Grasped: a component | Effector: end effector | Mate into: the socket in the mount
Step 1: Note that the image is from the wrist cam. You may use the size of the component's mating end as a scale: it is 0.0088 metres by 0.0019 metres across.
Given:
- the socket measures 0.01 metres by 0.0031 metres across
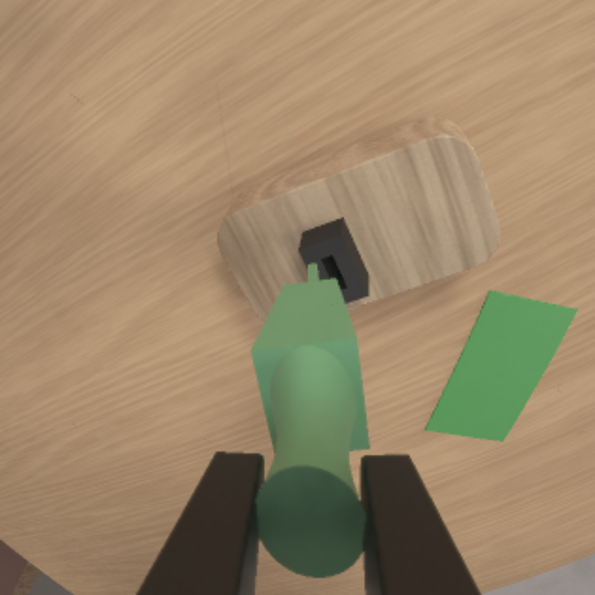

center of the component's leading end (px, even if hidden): (315, 281)
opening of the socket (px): (334, 273)
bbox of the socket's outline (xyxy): [320, 254, 348, 291]
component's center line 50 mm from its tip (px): (313, 426)
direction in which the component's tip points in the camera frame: [0.01, -0.31, 0.95]
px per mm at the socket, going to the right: 4.1
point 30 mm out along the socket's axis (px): (327, 349)
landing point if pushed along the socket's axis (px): (319, 254)
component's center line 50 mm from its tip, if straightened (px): (288, 454)
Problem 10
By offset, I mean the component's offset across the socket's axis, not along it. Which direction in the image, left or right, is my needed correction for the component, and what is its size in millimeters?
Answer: Right, 4.2 mm
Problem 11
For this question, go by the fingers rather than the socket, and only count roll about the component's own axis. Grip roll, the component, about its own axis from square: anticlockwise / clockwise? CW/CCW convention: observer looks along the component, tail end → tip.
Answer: anticlockwise
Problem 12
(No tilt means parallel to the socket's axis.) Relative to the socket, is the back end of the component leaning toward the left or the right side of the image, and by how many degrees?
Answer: Toward the right side, 3 degrees
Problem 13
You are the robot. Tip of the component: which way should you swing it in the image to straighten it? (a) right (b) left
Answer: a
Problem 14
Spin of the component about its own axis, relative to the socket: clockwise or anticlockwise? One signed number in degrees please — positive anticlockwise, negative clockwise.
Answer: -15
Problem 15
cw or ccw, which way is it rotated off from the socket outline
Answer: cw
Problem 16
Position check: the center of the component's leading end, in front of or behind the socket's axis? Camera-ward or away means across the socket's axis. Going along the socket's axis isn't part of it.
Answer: in front
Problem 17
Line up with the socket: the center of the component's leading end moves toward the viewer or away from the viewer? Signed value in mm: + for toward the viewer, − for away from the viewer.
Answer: -4.8
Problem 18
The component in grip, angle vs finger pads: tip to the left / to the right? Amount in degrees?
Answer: 0 degrees
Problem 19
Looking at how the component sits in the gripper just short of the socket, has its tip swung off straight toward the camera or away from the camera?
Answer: Its tip has swung 7° away from the camera.
